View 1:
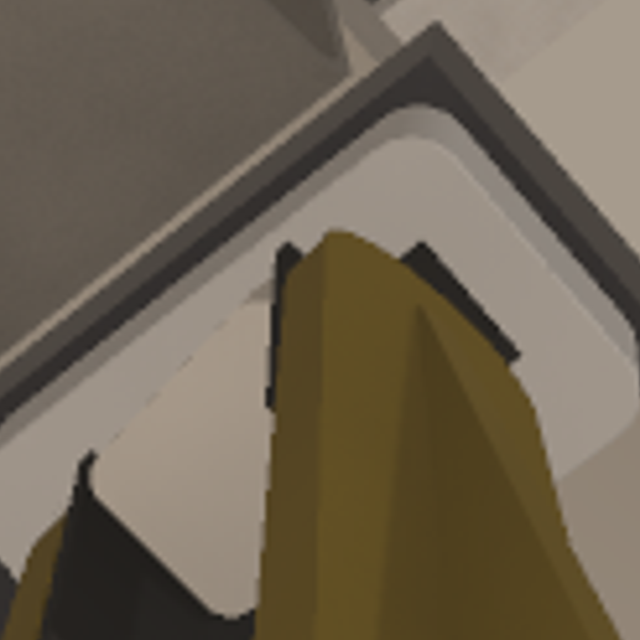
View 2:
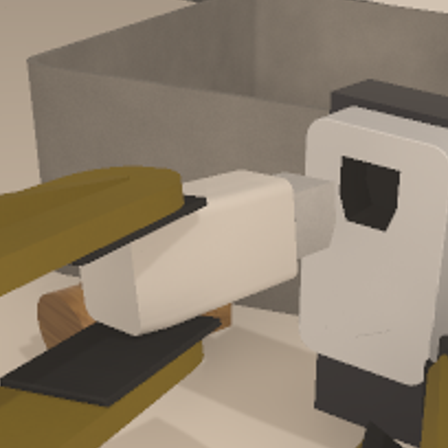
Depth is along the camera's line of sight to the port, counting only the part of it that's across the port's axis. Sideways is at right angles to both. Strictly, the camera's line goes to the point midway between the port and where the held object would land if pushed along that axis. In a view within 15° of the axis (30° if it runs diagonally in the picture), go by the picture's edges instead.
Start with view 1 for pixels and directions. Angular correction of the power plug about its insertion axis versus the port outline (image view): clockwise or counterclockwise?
clockwise
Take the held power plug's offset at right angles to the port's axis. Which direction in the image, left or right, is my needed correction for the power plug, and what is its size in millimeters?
Right, 4.3 mm
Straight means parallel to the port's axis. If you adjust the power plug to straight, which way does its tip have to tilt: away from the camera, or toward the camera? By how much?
Toward the camera, 8 degrees
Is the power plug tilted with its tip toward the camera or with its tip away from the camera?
It's tilted 8° with its tip away from the camera.
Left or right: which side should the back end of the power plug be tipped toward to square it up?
Right
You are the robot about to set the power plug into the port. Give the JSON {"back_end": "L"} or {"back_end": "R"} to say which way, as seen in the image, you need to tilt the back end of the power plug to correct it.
{"back_end": "R"}
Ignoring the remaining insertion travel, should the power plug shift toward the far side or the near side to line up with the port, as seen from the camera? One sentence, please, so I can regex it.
It should shift toward the far side.
